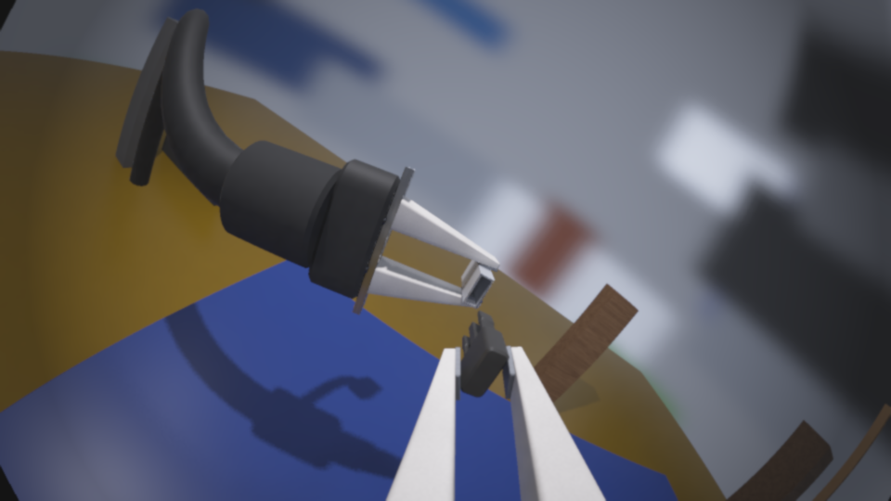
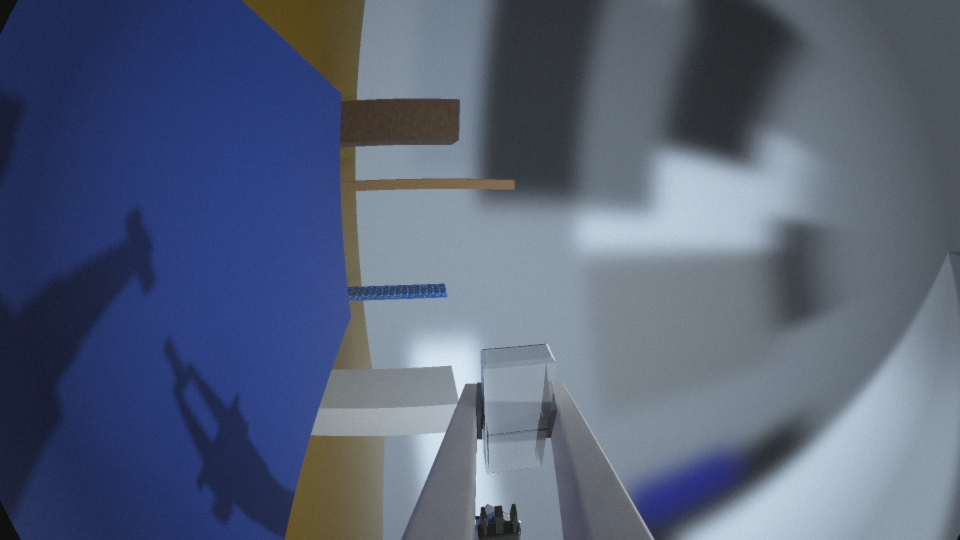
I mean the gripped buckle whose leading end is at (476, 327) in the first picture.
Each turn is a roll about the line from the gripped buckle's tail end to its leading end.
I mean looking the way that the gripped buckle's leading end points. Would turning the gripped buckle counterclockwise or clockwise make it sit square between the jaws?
counterclockwise
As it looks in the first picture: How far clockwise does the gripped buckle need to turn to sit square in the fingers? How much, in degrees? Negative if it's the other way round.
-29
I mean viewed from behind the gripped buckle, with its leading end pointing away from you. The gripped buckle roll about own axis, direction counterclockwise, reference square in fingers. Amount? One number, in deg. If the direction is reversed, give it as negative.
-29
